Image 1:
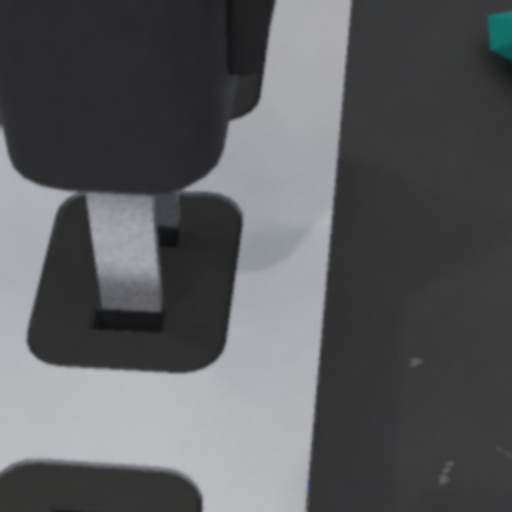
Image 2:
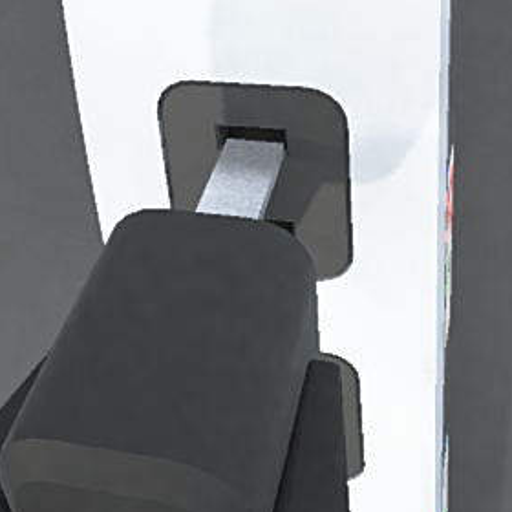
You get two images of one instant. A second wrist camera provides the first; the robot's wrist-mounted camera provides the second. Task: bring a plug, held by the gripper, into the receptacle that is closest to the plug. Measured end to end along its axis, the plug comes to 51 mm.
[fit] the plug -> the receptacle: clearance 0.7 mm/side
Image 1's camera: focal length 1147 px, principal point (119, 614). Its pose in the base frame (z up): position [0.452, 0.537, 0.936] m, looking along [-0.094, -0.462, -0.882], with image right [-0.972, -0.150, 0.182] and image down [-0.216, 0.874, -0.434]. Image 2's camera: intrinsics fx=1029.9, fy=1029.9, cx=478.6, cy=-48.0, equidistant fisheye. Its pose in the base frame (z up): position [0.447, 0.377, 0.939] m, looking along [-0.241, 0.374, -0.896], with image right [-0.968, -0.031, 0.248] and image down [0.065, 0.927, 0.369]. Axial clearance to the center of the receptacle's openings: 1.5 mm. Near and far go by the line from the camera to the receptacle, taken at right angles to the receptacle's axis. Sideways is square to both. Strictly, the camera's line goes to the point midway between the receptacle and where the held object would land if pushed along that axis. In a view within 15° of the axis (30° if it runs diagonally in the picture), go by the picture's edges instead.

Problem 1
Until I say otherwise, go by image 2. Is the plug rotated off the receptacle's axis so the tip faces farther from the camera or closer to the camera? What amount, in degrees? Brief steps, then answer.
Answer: If it were straight, the plug would be seen about 38° from end-on
It's seen about 38° from end-on
Its rear end leans 38 - 38 = 0°
Final answer: 0°

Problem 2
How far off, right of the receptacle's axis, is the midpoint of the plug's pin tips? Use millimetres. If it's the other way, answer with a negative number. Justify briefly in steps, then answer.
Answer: Tip at (259, 192), receptacle at (256, 186)
Gap along the axis ≈ 1.5 mm
Pushed straight in, it lands at (262, 184)
Its miss has a component of 4.6 px right
Scale that way ≈ 8.78 px/mm
Offset = 4.6 / 8.78 = 0.5 mm
Final answer: 0.5

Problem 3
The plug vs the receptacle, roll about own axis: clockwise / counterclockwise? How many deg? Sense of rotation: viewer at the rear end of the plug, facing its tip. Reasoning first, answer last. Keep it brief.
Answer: Across its tip, its midline runs from (232, 189) to (286, 194)
Matched to the receptacle, that would run from (232, 190) to (286, 194)
So it's rolled about 1° clockwise
Final answer: 1° clockwise
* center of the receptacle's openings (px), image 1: (137, 275)
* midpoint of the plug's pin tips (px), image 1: (142, 263)
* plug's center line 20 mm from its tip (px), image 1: (127, 106)
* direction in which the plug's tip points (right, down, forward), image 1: [0.09, 0.48, 0.87]
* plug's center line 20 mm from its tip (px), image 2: (218, 308)
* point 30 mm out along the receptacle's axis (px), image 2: (190, 370)
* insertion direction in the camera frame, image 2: [0.03, -0.37, 0.93]
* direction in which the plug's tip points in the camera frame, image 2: [0.03, -0.37, 0.93]
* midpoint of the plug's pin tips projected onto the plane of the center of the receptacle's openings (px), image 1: (143, 273)
